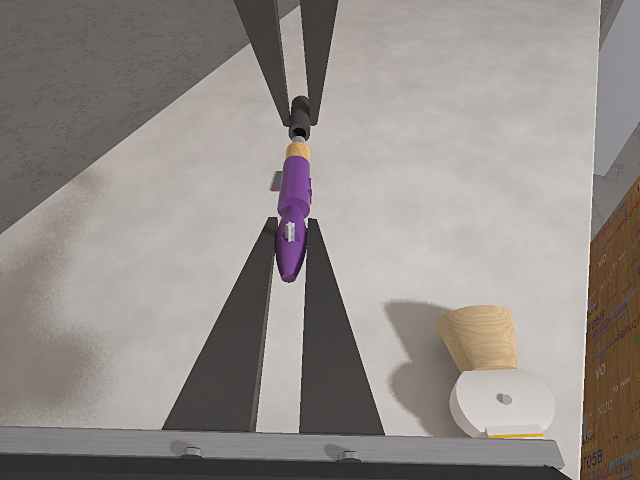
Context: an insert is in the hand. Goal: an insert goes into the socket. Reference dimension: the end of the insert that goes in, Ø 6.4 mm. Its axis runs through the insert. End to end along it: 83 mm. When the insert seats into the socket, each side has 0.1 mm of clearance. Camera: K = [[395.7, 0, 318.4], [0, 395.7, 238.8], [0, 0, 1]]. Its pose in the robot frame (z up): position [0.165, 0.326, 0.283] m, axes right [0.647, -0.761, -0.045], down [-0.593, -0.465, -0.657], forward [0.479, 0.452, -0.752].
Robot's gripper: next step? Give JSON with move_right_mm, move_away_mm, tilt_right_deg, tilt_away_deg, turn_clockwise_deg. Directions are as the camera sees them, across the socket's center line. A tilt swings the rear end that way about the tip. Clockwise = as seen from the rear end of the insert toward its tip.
{"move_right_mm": 0.0, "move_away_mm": -0.1, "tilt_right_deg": 0, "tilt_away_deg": 0, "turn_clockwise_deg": 0}
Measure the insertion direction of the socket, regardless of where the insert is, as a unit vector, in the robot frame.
[0.77, 0.64, -0.04]
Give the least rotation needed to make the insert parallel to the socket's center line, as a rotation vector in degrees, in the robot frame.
[0, 0, 0]
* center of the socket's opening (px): (299, 133)
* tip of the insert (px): (298, 141)
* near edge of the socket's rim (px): (299, 127)
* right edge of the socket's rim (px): (305, 134)
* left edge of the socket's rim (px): (292, 133)
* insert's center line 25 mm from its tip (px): (296, 173)
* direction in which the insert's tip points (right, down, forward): [0.01, -0.73, 0.68]
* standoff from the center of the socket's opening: 0.0065 m
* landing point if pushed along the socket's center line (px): (299, 133)
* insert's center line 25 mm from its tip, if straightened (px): (296, 173)
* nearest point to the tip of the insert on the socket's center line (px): (298, 141)
